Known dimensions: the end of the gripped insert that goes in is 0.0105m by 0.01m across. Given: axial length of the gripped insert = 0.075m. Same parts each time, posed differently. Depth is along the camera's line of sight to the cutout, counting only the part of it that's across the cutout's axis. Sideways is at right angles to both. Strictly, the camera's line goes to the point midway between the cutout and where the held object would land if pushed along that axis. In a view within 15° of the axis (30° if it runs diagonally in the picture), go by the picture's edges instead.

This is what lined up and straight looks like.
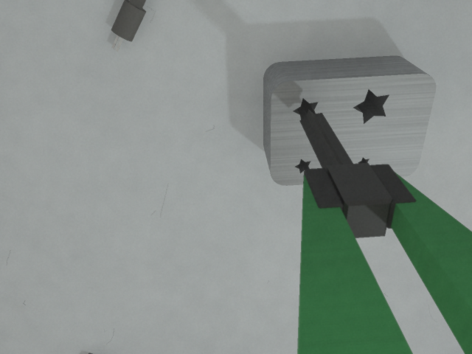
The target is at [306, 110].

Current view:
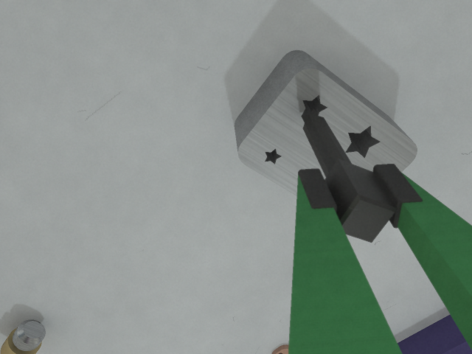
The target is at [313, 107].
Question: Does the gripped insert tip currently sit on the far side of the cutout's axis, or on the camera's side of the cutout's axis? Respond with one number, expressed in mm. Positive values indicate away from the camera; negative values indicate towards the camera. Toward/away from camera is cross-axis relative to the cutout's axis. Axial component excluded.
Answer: 1.8
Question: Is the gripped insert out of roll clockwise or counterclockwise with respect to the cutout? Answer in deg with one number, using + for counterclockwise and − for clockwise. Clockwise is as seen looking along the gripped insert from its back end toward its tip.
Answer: 12
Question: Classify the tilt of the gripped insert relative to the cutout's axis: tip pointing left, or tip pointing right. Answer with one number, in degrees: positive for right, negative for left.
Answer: 0
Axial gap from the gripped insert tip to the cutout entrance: 6.1 mm

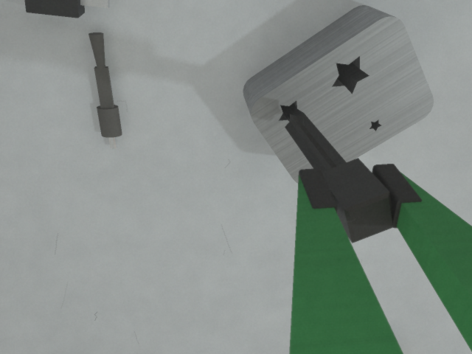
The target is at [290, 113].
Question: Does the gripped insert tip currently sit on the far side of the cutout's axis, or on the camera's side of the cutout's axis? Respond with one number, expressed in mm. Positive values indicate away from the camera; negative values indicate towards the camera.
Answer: 0.1
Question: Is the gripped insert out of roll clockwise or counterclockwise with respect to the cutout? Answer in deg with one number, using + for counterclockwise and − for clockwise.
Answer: -14
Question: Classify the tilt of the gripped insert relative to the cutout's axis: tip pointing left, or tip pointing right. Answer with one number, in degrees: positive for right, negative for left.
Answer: -4
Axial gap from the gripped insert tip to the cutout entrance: 11.0 mm

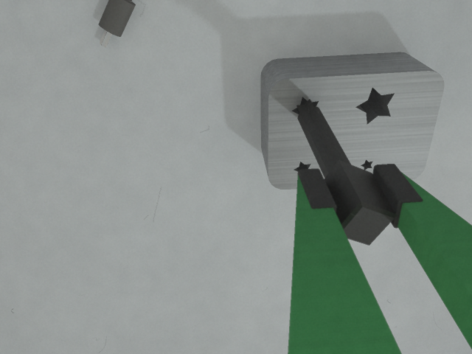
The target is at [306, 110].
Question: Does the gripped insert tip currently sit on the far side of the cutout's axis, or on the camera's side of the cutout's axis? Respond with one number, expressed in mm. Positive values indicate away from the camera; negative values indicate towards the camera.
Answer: -0.3
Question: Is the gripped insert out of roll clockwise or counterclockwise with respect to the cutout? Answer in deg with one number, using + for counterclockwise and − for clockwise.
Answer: -28
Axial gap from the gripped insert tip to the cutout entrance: 0.7 mm

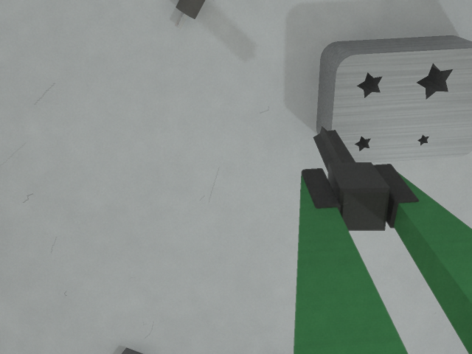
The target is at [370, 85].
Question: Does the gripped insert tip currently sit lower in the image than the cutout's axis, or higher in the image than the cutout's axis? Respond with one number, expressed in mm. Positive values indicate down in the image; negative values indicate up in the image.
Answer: 18.8
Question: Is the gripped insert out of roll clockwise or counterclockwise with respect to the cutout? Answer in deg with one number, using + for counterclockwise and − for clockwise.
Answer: 0
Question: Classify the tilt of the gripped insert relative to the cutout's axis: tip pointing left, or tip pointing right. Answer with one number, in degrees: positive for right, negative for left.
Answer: 6
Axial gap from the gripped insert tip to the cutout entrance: 16.9 mm

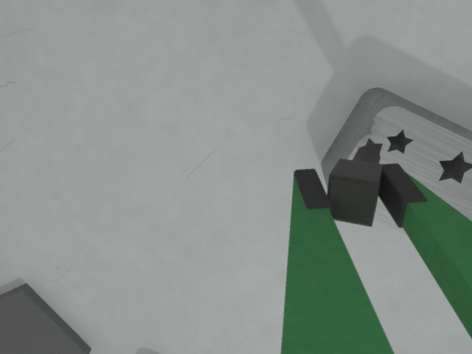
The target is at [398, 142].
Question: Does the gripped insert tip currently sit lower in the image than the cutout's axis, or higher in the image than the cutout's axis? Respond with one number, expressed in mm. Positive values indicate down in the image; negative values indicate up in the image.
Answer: 0.6
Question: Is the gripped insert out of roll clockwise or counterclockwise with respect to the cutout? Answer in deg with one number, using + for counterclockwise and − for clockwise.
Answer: 24
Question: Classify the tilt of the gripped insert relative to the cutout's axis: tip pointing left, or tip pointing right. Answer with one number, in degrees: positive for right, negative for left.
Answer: 19
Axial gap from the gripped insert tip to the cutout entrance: 7.4 mm

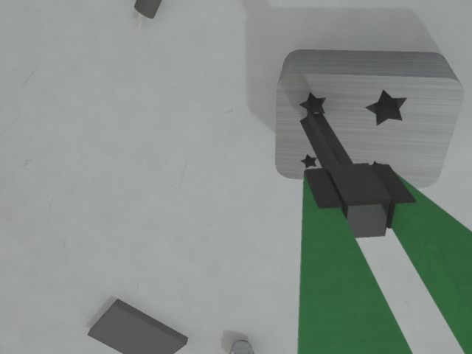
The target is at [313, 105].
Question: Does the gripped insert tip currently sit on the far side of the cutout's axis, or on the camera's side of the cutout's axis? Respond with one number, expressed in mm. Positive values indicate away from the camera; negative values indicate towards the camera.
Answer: 5.4
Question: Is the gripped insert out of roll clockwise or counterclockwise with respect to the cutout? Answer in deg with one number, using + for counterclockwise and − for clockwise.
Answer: 0
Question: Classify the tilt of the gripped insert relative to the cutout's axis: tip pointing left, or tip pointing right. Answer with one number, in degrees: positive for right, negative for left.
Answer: -14
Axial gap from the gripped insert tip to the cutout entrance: 4.1 mm

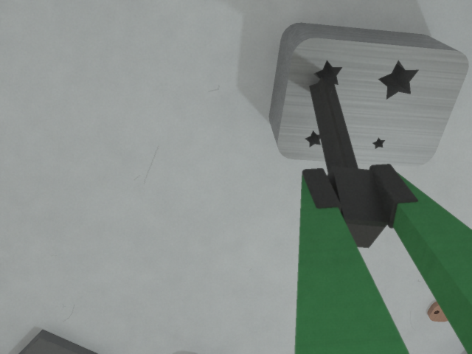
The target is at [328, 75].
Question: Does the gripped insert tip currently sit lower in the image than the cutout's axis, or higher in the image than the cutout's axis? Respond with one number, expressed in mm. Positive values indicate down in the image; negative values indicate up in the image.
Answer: 4.3
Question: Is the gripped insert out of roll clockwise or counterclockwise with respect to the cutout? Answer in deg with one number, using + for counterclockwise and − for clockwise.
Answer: -3
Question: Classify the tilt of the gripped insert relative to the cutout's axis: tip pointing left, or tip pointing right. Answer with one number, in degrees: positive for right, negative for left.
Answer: 2
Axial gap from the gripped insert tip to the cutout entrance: 3.3 mm
